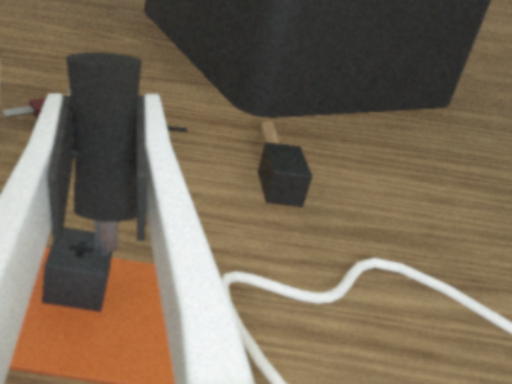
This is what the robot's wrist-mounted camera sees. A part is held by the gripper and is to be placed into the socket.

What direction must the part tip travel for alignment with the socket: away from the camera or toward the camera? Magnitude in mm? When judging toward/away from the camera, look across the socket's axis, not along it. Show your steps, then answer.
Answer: Tip at (106, 248), socket at (81, 248)
Gap along the axis ≈ 0.5 mm
Pushed straight in, it lands at (106, 249)
Its miss has a component of 1.2 px away from the camera
Scale that way ≈ 2.13 px/mm
Offset = 1.2 / 2.13 = 0.6 mm
Final answer: toward, 0.6 mm

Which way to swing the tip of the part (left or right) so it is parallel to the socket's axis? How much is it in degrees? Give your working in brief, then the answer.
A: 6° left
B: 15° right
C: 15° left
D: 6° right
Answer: Tip at (106, 248)
50 mm back along its center line: (104, 114)
If it were straight, that would be at (123, 113)
The difference has a component of 18.8 px left
At about 3.52 px/mm, that's 18.8 / 3.52 = 5.3 mm
Its top leans asin(5.3 / 50) = 6° that way, so its tip points right
Final answer: A

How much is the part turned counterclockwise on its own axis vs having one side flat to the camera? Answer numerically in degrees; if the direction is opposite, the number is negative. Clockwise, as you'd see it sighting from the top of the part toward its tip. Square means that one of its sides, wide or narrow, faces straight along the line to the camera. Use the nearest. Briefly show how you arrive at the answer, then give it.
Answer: Across its tip, its midline runs from (95, 247) to (117, 249)
Square to the camera, that would run from (95, 249) to (117, 248)
So it's rolled about 10° clockwise
Final answer: -10

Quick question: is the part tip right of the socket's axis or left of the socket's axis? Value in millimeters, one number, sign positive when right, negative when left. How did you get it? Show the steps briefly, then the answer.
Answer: Tip at (106, 248), socket at (81, 248)
Gap along the axis ≈ 0.5 mm
Pushed straight in, it lands at (106, 249)
Its miss has a component of 25.3 px right
Scale that way ≈ 3.11 px/mm
Offset = 25.3 / 3.11 = 8.1 mm
Final answer: 8.1

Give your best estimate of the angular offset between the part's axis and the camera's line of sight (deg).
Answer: 47°

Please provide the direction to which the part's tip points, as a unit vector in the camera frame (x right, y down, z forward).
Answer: [-0.03, 0.89, 0.46]

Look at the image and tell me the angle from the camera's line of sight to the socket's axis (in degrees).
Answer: 48°

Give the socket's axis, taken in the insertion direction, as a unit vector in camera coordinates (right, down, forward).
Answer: [-0.13, 0.89, 0.43]

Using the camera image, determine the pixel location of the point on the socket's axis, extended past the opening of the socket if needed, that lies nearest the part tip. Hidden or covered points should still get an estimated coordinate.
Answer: (81, 247)
